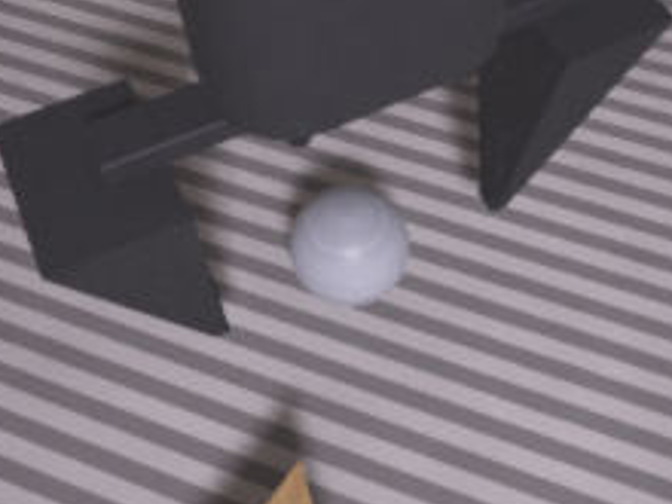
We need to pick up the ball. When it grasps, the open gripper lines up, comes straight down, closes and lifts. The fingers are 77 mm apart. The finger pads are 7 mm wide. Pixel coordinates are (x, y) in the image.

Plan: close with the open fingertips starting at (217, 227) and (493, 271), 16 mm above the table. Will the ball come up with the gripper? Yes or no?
Yes
